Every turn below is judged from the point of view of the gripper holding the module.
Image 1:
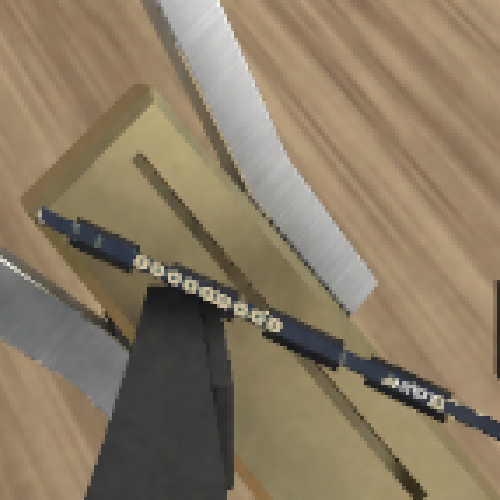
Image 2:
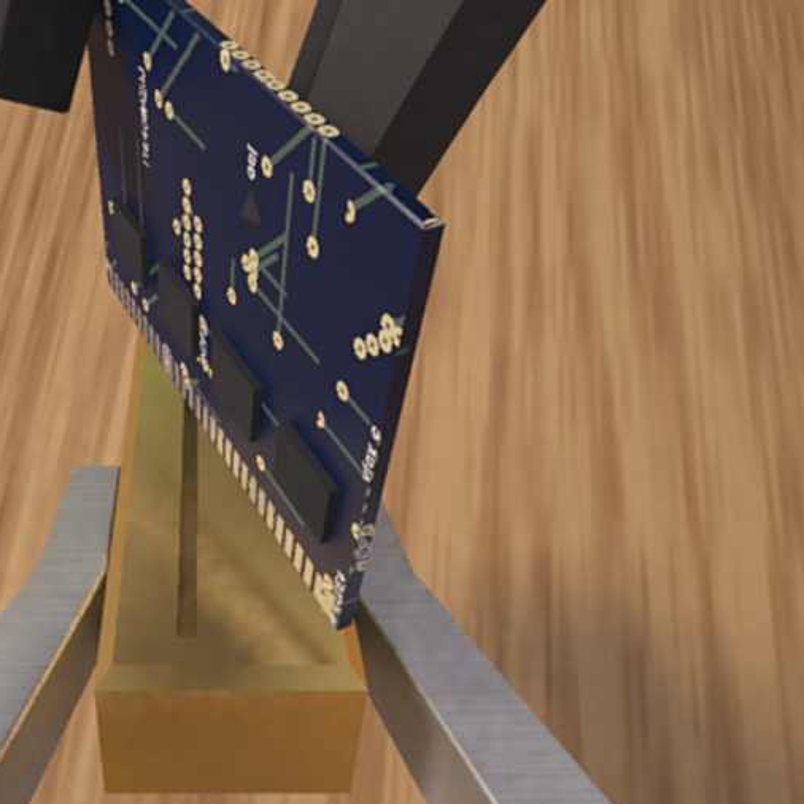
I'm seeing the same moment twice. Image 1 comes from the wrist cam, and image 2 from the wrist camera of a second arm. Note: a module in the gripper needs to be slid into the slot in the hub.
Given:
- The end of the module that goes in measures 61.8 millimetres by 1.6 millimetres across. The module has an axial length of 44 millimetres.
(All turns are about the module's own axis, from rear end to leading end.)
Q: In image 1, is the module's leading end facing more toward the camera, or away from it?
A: Away
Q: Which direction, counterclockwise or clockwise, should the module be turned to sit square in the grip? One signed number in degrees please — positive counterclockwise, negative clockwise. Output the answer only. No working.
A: +23
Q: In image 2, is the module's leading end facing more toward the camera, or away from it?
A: Away
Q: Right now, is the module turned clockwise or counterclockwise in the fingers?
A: Clockwise
